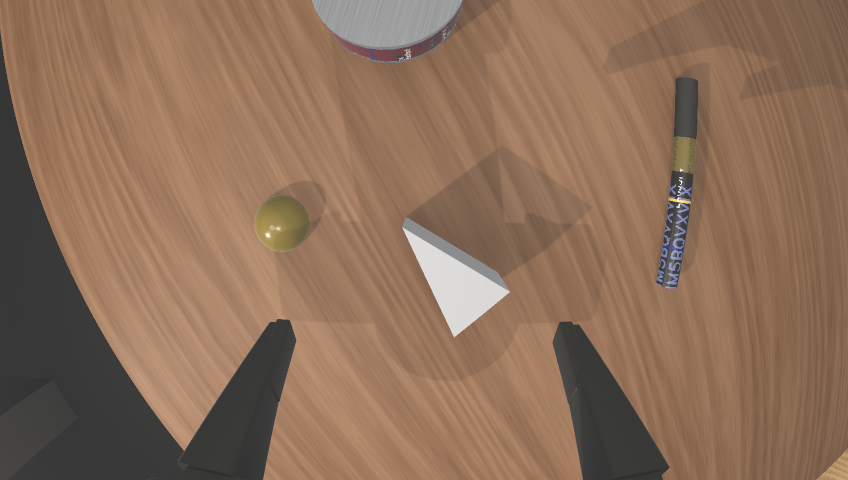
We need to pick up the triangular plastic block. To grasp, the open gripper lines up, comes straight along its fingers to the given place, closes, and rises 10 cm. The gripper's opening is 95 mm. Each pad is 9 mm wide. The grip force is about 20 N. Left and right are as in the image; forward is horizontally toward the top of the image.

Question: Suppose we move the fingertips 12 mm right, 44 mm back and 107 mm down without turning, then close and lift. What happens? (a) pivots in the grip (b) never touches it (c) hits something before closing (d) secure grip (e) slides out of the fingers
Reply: b

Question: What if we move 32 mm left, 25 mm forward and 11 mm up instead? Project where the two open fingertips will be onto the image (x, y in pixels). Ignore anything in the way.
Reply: (194, 269) and (475, 275)

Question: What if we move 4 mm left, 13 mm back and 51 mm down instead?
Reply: (320, 313) and (514, 315)

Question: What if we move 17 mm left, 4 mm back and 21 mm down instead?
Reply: (273, 317) and (500, 322)

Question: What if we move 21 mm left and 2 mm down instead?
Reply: (243, 325) and (497, 332)
